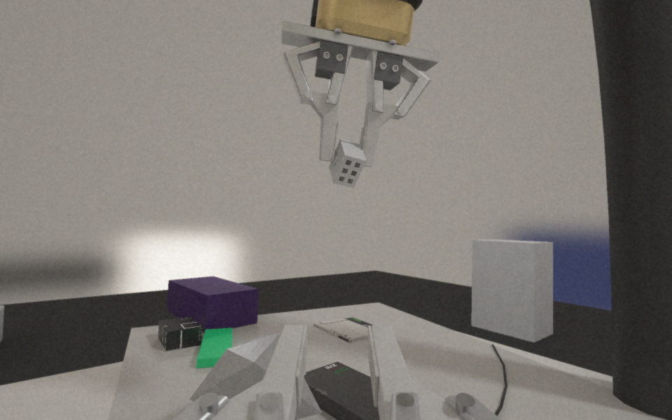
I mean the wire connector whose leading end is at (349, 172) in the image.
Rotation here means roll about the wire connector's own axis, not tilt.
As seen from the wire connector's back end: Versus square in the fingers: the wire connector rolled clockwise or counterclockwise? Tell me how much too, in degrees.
counterclockwise, 9°
